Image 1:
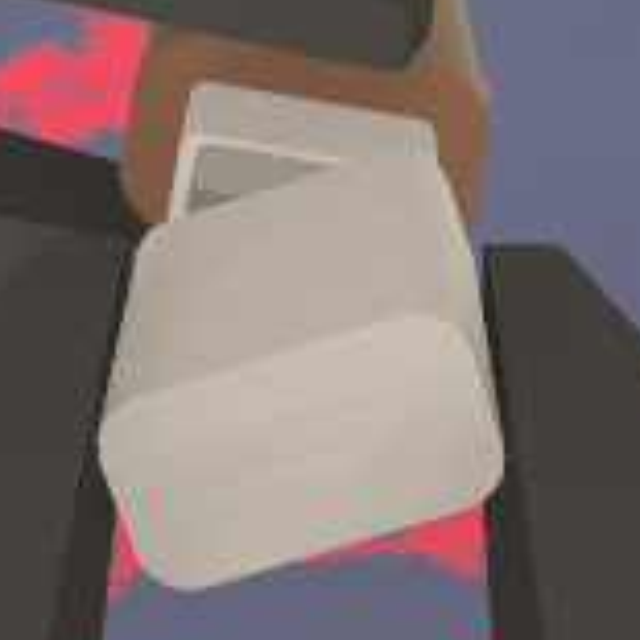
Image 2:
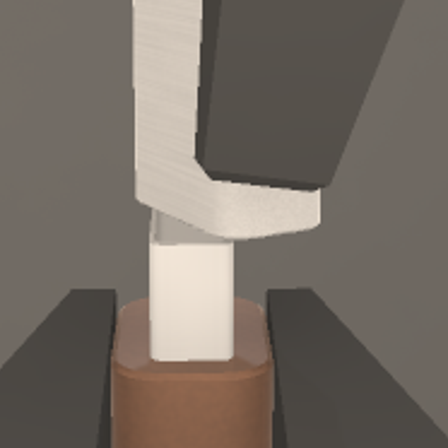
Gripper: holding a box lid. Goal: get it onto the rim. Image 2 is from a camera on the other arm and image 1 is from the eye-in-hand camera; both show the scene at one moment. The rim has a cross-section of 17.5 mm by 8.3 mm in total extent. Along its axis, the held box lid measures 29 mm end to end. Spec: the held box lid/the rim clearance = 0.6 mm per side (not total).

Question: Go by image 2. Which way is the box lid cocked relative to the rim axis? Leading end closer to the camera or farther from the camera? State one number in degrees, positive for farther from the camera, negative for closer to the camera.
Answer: 0

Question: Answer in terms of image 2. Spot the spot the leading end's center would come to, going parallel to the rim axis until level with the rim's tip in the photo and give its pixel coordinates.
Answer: x=224, y=219

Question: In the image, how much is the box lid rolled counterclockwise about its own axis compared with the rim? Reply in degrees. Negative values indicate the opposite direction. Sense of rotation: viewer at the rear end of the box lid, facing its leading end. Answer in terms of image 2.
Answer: 29

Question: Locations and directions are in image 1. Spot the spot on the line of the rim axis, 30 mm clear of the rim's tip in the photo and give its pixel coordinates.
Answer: x=297, y=398

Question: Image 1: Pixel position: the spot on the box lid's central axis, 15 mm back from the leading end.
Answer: x=304, y=356

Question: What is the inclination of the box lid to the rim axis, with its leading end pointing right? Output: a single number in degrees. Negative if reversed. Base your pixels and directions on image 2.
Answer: 0

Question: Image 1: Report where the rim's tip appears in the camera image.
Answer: x=303, y=212

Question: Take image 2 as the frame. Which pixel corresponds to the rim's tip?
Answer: x=191, y=221

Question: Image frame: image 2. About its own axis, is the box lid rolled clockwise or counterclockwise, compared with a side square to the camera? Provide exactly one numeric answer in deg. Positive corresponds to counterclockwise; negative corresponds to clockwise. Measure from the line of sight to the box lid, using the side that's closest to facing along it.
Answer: 30

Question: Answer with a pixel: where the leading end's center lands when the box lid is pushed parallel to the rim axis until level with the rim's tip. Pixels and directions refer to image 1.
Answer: x=306, y=262

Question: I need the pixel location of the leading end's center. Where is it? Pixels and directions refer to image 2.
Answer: x=224, y=211

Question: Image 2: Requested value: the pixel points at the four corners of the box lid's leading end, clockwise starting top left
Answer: x=125, y=197, x=223, y=184, x=332, y=227, x=226, y=243

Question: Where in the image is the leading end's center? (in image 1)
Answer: x=306, y=267

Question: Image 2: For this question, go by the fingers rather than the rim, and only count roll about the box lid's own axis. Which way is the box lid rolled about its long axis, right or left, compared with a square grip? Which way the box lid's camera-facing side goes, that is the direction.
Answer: Right

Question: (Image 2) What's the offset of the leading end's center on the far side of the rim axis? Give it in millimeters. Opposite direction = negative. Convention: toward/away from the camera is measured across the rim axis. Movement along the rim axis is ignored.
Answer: 0.9

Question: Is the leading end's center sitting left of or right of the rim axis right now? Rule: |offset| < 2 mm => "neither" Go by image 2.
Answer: Right

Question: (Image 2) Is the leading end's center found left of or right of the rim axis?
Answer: Right

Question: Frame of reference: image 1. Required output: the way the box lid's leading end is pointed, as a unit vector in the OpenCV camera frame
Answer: [-0.03, -0.32, 0.95]

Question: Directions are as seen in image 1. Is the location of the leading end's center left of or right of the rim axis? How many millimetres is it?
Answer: 0.3 mm right
